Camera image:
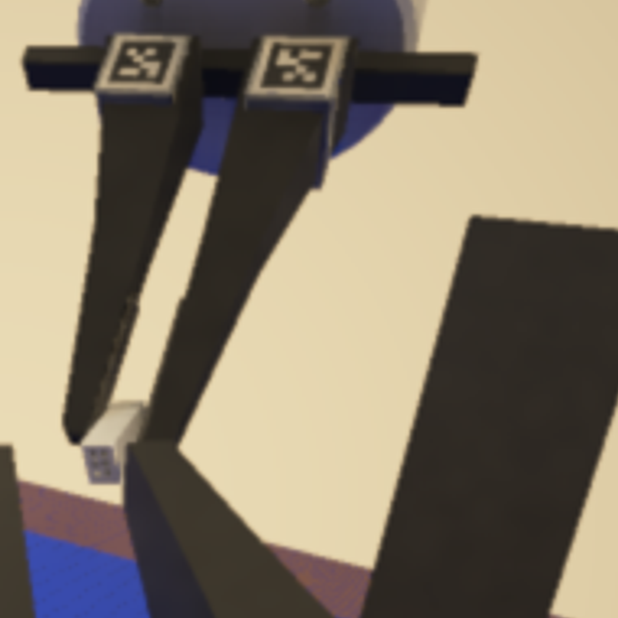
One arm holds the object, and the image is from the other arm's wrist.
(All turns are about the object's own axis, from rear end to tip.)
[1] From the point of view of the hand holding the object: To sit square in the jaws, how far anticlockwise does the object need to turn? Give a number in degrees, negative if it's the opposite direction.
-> 14
